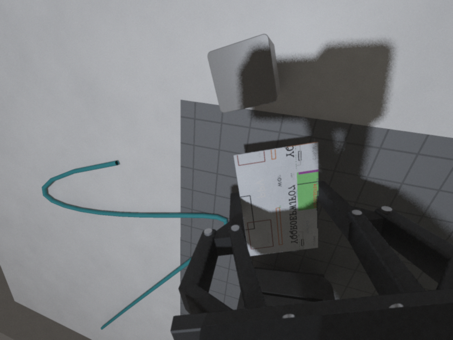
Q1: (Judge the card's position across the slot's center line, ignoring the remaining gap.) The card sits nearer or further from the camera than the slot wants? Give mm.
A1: Further, 18 mm.

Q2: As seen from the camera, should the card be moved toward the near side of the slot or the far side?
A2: near

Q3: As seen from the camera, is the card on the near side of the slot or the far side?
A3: far

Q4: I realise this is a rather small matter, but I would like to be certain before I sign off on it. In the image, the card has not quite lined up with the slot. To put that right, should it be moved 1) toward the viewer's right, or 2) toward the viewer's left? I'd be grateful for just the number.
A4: 2

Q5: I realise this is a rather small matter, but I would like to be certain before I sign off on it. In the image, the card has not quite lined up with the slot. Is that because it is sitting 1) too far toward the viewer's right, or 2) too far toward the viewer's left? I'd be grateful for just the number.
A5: 1

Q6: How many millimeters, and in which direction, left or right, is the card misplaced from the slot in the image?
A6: 2 mm, right

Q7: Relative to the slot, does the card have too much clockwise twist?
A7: No.

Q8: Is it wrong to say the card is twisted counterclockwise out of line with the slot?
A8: No

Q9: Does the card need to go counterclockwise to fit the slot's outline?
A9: No
